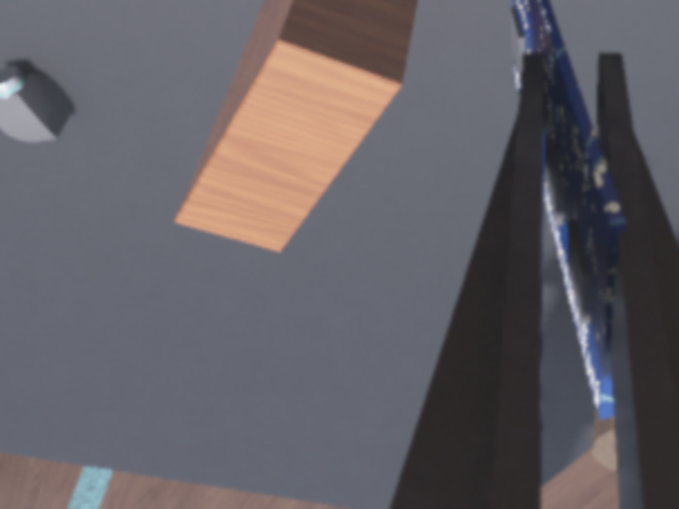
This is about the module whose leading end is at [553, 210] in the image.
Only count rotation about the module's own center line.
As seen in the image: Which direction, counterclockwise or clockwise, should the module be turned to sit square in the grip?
Clockwise

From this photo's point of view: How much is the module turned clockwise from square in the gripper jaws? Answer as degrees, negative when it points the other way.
-12

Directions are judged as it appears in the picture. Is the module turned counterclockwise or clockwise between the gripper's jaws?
Counterclockwise

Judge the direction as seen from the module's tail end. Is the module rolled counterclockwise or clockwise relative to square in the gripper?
Counterclockwise
